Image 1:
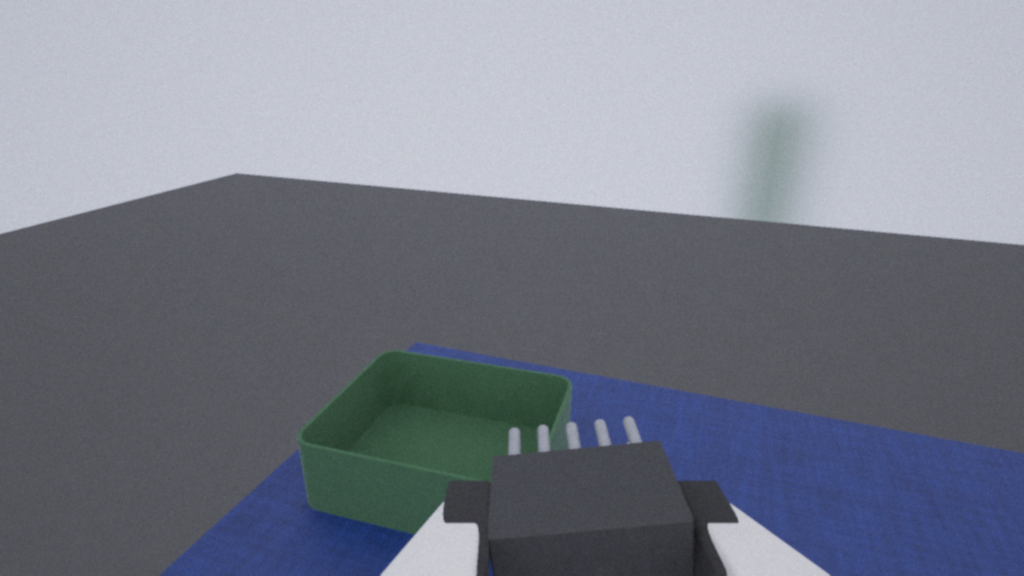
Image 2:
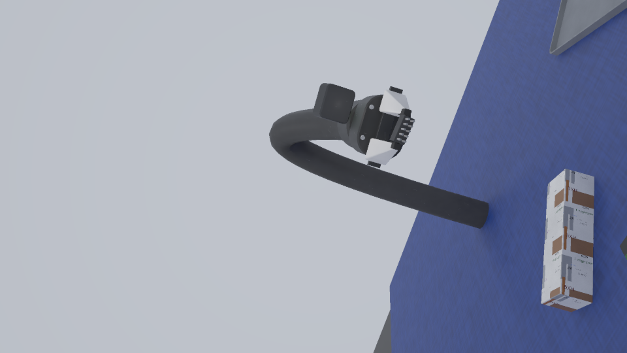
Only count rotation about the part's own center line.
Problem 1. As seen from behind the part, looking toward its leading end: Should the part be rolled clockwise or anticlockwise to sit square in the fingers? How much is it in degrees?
7 deg clockwise
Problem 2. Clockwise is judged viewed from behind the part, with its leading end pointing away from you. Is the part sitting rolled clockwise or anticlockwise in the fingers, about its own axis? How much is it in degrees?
7 deg anticlockwise
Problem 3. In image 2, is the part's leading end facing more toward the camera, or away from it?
Toward
